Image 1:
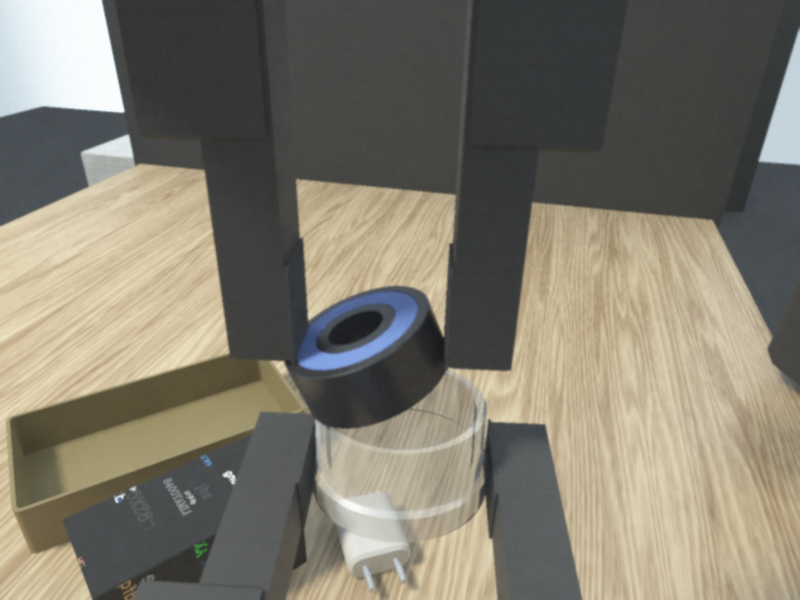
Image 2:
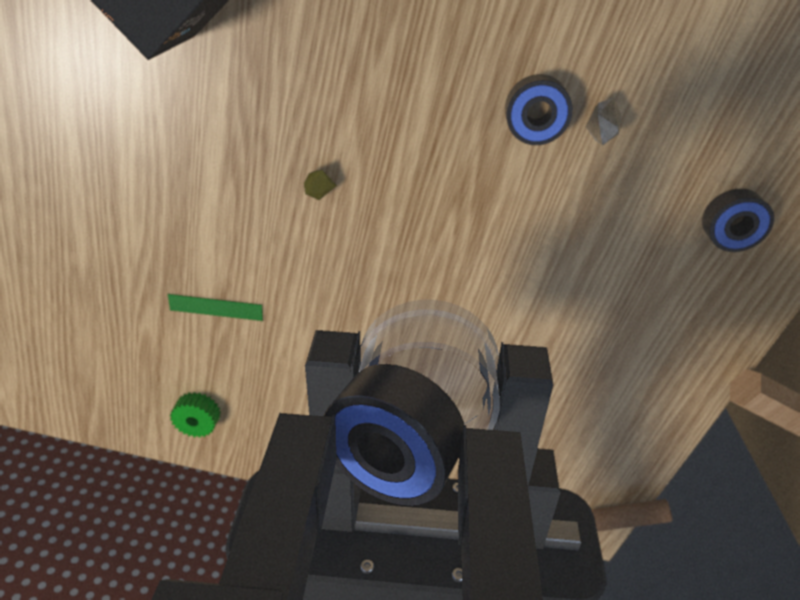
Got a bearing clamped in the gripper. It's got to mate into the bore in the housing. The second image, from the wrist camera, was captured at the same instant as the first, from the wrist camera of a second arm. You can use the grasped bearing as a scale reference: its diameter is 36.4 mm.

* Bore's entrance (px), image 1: (401, 401)
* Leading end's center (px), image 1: (378, 375)
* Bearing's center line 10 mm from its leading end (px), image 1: (362, 342)
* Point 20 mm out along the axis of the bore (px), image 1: (402, 327)
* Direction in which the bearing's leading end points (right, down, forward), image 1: [0.35, 0.83, 0.43]
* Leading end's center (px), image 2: (404, 418)
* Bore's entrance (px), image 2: (426, 404)
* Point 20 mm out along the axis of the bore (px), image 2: (423, 451)
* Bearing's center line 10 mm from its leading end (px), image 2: (388, 442)
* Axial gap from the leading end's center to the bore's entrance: 7.0 mm
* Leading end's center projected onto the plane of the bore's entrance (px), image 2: (406, 403)
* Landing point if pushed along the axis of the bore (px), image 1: (378, 400)
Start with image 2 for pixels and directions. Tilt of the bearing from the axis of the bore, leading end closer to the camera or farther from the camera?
Closer
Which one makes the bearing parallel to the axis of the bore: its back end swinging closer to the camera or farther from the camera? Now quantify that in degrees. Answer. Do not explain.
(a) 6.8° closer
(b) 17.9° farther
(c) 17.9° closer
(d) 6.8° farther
a
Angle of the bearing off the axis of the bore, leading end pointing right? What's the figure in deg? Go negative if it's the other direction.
+21.2
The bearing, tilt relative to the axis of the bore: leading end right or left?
Right
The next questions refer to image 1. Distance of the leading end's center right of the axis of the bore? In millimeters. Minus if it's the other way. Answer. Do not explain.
-5.7
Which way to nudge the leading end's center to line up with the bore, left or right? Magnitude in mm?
Right, 5.7 mm
